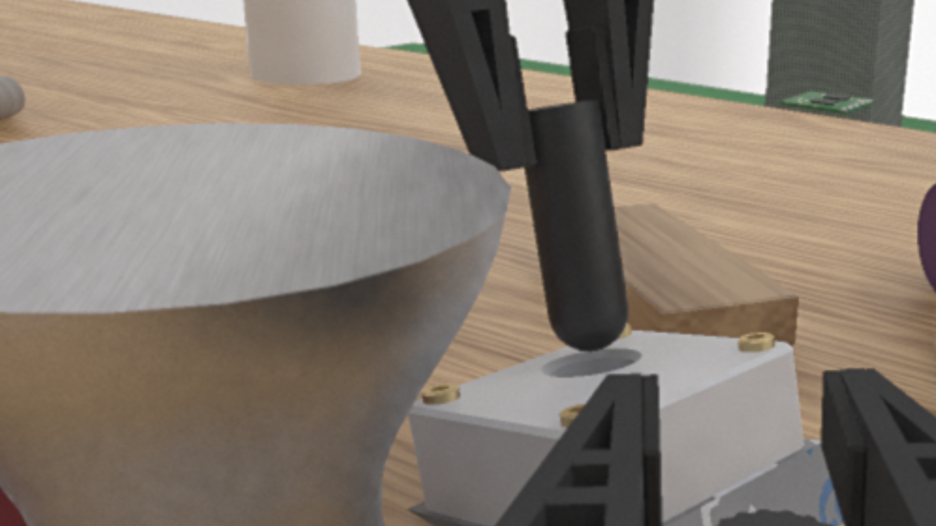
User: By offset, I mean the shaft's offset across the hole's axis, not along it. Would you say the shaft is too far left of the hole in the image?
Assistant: No
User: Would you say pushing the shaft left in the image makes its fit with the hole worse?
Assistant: No
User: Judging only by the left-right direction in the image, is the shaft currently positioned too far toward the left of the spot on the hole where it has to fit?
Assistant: No
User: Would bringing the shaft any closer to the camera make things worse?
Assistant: No
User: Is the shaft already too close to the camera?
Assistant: No
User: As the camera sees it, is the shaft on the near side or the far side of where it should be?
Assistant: the far side
